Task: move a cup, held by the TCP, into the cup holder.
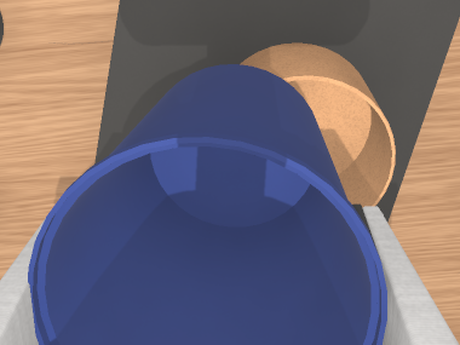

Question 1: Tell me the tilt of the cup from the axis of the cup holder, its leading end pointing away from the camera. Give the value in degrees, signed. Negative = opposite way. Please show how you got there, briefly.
Leading end at (233, 149)
50 mm back along its center line: (217, 234)
If it were straight, that would be at (232, 255)
The difference has a component of 21.1 px nearer to the camera
At about 3.77 px/mm, that's 21.1 / 3.77 = 5.6 mm
Its rear end leans asin(5.6 / 50) = 6° that way, so its leading end points further from the camera
So: +6
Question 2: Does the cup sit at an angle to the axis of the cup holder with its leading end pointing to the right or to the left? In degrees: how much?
right, 3 deg
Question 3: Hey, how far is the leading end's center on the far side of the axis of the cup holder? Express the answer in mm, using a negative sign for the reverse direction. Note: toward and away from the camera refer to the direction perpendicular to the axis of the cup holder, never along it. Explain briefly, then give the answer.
Leading end at (233, 149), cup holder at (303, 162)
Gap along the axis ≈ 4.8 mm
Pushed straight in, it lands at (233, 141)
Its miss has a component of 27.8 px nearer to the camera
Scale that way ≈ 2.81 px/mm
Offset = 27.8 / 2.81 = 9.9 mm
So: -9.9
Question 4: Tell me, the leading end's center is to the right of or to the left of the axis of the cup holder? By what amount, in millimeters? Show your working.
Leading end at (233, 149), cup holder at (303, 162)
Gap along the axis ≈ 4.8 mm
Pushed straight in, it lands at (233, 141)
Its miss has a component of 67.0 px to the left
Scale that way ≈ 3.15 px/mm
Offset = 67.0 / 3.15 = 21.3 mm
So: left, 21.3 mm
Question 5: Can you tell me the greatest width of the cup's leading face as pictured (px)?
174 px
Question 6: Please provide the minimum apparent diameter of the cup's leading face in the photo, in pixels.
163 px
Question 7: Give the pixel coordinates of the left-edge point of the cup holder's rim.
(215, 171)
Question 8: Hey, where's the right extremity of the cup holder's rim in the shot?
(391, 153)
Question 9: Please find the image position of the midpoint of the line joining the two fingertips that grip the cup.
(214, 239)
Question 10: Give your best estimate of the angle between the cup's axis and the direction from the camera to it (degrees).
22 deg
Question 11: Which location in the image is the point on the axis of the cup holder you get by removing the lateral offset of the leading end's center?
(305, 170)
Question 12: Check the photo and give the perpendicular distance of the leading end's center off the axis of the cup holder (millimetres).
23.5 mm
